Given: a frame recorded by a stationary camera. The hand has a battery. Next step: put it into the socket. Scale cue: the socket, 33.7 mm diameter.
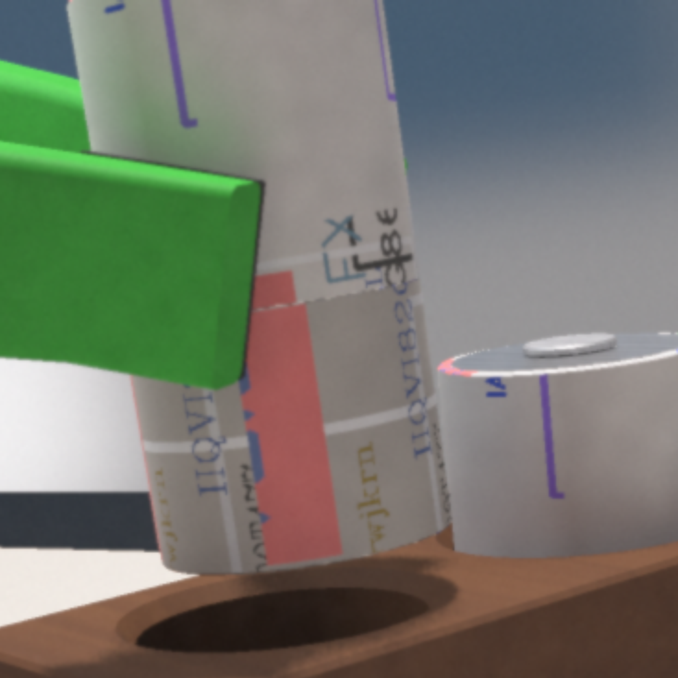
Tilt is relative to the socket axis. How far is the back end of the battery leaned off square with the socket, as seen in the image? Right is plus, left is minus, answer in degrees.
-2°

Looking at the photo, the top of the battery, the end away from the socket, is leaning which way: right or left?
left

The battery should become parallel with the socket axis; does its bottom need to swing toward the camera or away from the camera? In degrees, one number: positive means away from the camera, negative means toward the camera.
2
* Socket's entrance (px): [280, 607]
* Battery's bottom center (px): [307, 542]
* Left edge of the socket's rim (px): [133, 624]
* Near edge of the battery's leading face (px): [311, 568]
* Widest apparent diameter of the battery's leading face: 292 px
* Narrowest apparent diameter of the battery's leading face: 48 px
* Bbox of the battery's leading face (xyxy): [163, 511, 452, 577]
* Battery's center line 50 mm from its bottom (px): [237, 86]
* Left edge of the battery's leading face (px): [162, 565]
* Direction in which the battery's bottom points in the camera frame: [0.15, 0.96, 0.22]
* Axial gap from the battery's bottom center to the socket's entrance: 6.9 mm
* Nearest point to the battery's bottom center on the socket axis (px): [272, 547]
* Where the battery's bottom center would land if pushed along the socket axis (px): [313, 602]
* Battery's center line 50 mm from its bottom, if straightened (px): [254, 82]
